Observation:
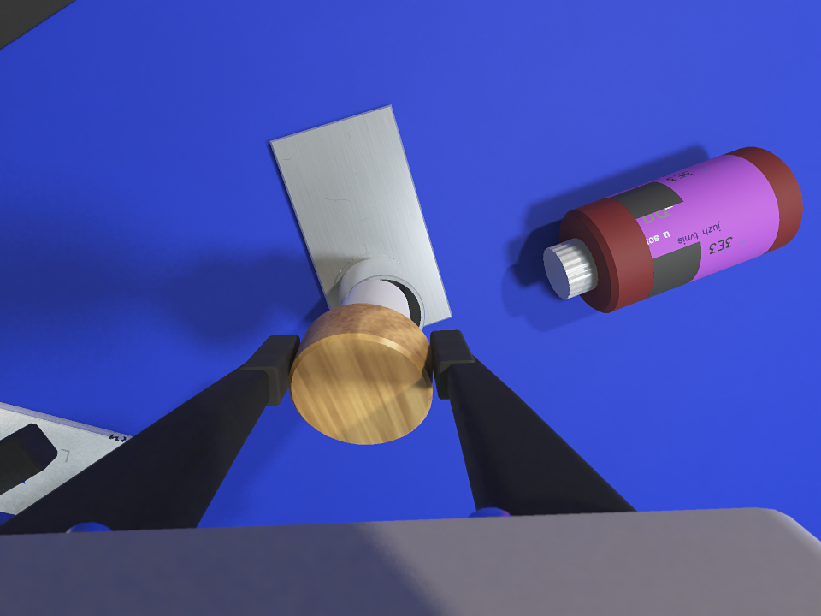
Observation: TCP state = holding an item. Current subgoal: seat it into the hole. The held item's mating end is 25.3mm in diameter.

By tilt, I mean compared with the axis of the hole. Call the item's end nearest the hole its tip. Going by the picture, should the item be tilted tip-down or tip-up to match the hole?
tip-down
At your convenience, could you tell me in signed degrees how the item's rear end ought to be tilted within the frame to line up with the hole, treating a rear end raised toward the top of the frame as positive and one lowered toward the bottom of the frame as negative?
+18°
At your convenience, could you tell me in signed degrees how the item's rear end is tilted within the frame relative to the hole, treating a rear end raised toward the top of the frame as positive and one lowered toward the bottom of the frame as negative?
-18°
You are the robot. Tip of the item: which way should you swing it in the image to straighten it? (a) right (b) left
b
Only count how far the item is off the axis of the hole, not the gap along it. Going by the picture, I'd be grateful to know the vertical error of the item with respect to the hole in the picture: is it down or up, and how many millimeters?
Up, 6.9 mm
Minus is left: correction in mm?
3.2 mm
